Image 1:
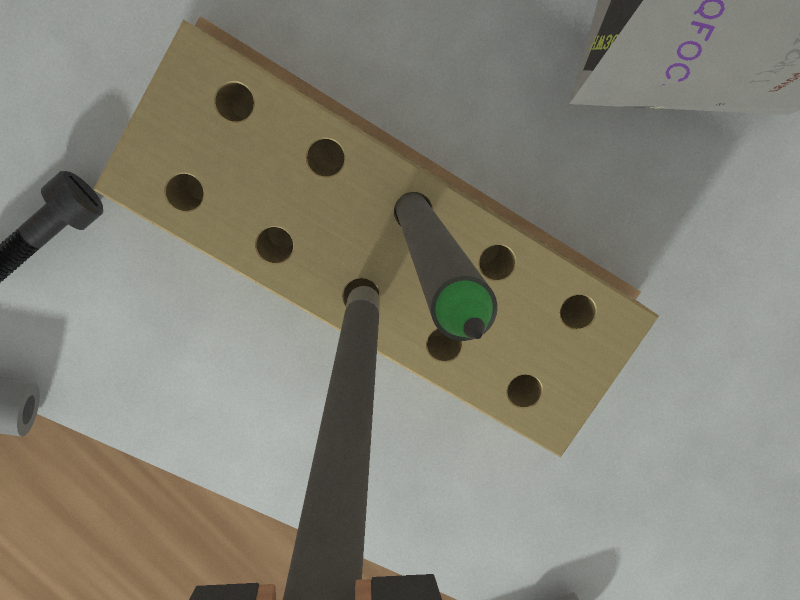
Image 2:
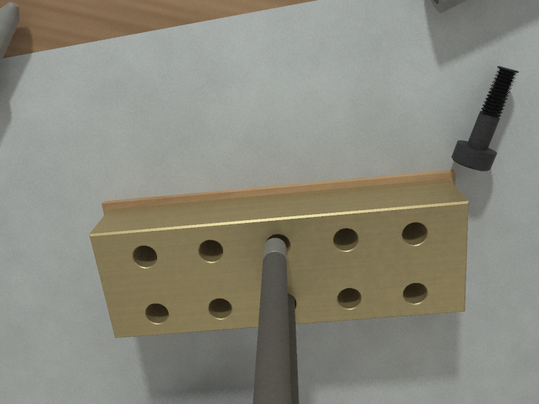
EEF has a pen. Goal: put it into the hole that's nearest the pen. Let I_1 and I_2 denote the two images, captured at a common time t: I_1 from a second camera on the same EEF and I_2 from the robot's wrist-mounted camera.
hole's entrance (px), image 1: [361, 295]
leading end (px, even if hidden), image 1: [363, 300]
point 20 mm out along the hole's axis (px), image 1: [361, 315]
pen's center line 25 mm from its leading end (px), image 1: [359, 331]
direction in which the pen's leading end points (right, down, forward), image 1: [-0.01, -0.27, 0.96]
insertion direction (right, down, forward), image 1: [-0.04, -0.23, 0.97]
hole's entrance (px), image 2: [277, 245]
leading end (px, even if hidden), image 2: [275, 247]
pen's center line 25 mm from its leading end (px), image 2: [274, 277]
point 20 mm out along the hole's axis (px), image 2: [277, 271]
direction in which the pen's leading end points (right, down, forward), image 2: [0.02, -0.31, 0.95]
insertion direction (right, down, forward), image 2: [0.02, -0.36, 0.93]
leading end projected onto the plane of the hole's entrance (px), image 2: [275, 245]
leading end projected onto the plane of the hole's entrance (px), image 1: [363, 299]

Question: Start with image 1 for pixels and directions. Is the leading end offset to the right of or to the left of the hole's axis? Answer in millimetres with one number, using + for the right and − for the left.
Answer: 1

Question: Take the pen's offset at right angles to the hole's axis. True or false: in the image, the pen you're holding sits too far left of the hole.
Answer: False

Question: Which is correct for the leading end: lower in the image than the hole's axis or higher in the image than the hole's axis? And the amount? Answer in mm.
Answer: 1 mm lower

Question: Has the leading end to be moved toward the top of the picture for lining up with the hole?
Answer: yes

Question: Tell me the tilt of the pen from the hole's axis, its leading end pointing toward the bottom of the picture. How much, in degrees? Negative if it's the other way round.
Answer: -2

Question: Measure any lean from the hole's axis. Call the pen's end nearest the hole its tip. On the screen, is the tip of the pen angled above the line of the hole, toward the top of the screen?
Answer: Yes

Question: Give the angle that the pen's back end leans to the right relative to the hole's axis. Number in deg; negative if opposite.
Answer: -2

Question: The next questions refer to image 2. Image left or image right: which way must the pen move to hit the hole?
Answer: Image right
